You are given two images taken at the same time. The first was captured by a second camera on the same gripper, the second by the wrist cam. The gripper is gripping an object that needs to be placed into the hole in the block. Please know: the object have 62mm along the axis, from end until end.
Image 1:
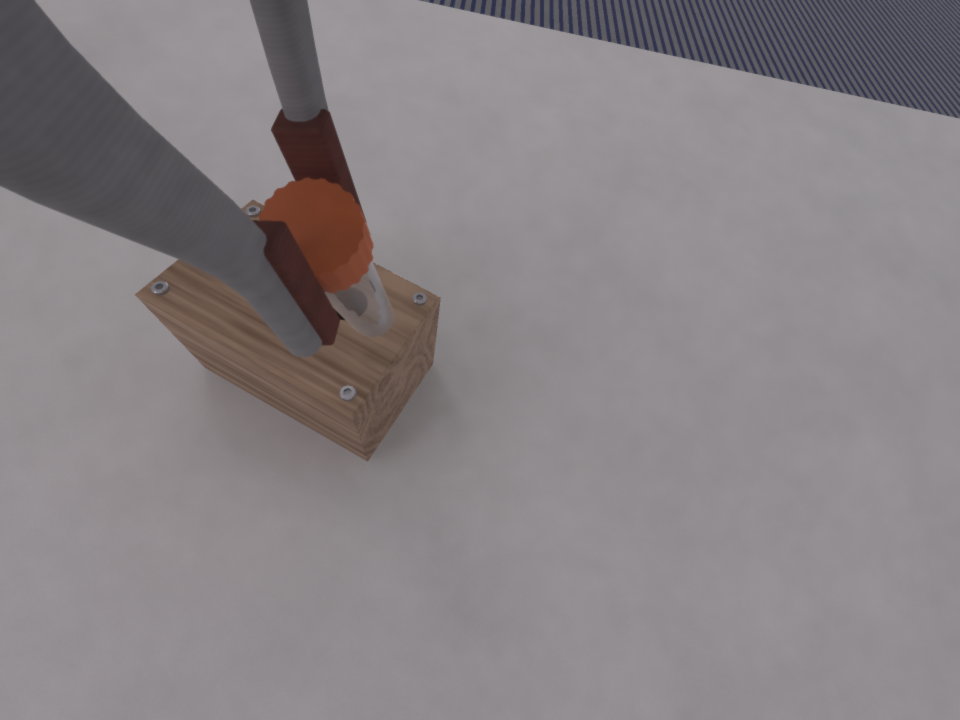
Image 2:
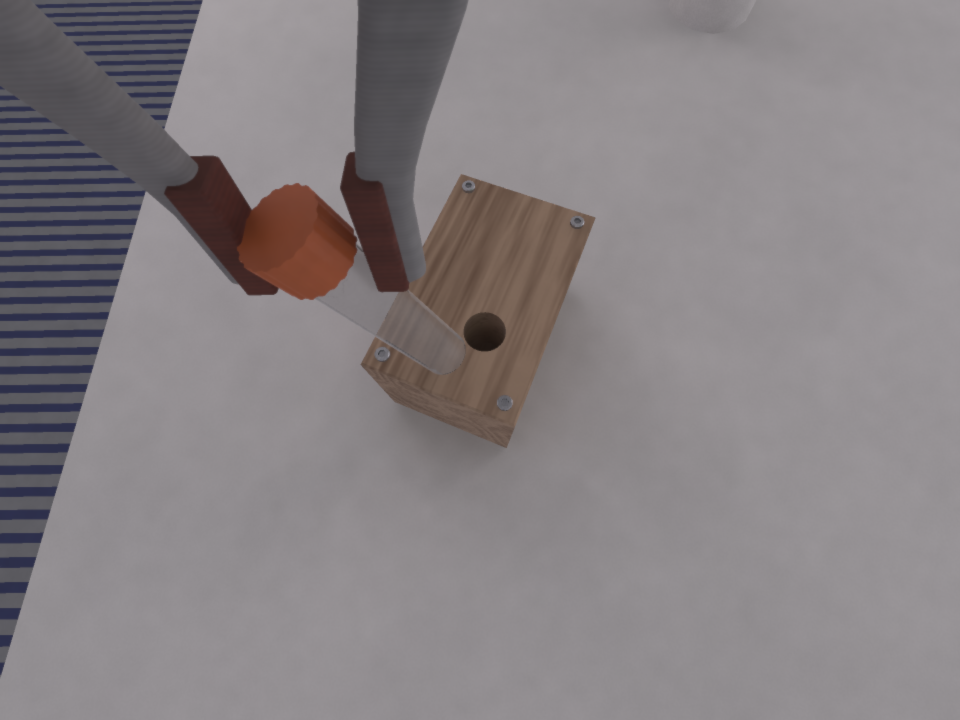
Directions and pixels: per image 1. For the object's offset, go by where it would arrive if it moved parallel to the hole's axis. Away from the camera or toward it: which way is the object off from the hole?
toward
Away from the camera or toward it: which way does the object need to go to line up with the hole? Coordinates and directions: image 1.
away
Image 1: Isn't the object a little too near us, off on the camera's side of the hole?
Yes
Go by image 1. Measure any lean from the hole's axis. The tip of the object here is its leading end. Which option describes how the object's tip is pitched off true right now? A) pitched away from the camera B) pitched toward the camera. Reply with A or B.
A
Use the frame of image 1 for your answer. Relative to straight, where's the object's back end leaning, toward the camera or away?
It's leaning toward the camera.
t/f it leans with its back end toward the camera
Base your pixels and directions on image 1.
true
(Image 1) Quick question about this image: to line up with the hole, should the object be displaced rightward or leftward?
It should be displaced leftward.
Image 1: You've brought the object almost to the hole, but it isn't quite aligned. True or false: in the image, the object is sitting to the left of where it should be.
False
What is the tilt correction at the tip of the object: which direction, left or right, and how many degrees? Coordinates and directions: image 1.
Left, 8°
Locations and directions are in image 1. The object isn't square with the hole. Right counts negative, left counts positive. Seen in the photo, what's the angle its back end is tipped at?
8°
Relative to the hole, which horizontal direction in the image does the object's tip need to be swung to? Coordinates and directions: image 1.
Left
